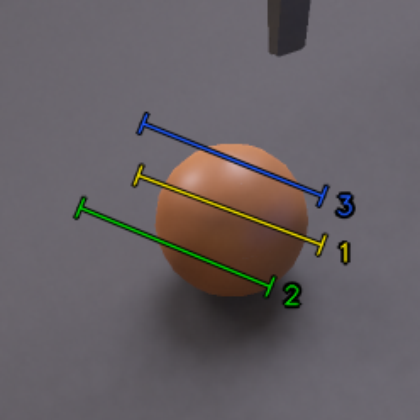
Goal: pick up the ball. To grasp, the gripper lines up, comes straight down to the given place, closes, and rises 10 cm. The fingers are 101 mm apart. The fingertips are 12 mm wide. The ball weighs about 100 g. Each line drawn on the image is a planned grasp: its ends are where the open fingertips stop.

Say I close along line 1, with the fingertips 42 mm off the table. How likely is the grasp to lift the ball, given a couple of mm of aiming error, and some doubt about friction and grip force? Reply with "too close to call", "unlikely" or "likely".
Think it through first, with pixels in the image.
Open fingertips: (138, 175) and (321, 244)
Way in: clear.
The fingers overlap it by 27 mm from their tips.
Width at the pads: 65 mm
Once gripped, the pads press on it about 10° from head-on.
Weight: about 100 g
Center of mass: (231, 220), 3 mm horizontally from the middle of where it's gripped
The pads can hold that.
Answer: likely
